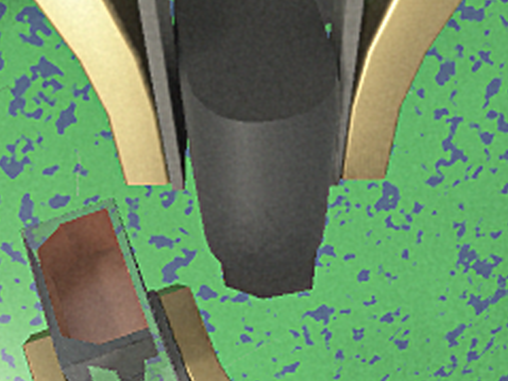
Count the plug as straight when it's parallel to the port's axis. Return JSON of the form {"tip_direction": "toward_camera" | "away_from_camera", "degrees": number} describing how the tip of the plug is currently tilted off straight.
{"tip_direction": "toward_camera", "degrees": 2}
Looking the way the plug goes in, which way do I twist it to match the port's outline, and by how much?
Counterclockwise, 10°
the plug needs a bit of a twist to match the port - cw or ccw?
ccw
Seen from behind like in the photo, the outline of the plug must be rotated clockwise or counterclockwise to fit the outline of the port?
counterclockwise
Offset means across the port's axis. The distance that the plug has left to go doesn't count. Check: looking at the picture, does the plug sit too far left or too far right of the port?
Too far right
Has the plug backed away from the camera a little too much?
Yes
